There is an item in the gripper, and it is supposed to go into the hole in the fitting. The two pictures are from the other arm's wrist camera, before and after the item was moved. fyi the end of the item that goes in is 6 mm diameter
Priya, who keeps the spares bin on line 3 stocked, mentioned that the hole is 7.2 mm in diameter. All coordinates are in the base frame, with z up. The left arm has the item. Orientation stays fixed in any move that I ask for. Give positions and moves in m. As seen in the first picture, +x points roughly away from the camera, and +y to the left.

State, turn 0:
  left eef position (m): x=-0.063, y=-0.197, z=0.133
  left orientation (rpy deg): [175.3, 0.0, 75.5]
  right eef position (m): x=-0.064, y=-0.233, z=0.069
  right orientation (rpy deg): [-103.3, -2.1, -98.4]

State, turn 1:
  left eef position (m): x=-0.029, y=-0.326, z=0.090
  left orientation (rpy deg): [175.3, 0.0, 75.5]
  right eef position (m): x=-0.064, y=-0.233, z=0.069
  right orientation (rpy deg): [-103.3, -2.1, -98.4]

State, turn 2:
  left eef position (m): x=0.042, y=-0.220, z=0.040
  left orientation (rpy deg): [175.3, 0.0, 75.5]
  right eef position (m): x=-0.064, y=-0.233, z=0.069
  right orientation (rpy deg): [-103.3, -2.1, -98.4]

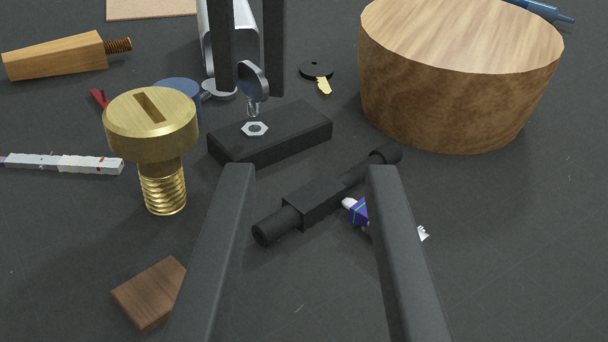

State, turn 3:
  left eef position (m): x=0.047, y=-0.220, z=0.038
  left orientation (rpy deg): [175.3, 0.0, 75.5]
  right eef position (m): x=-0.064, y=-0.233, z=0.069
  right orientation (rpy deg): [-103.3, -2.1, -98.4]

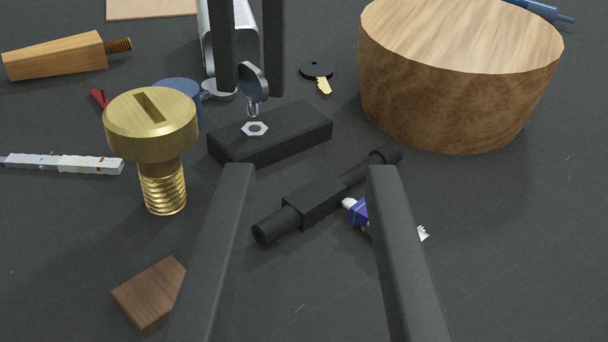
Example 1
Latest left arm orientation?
[175.3, 0.0, 75.5]
